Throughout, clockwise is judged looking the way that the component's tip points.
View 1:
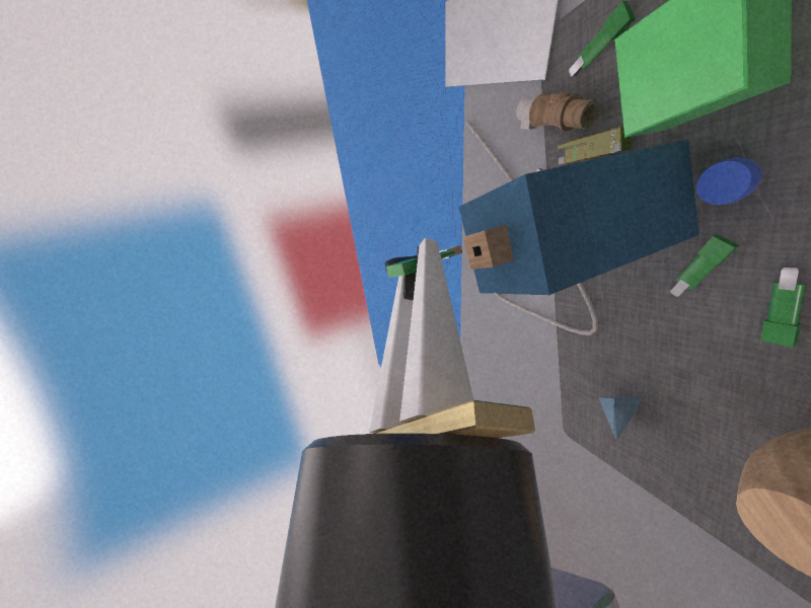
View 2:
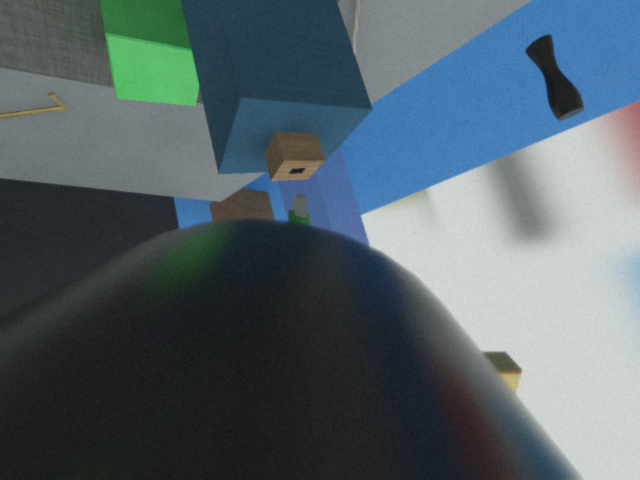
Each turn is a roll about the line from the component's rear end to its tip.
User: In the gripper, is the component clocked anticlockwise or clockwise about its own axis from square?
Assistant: Clockwise
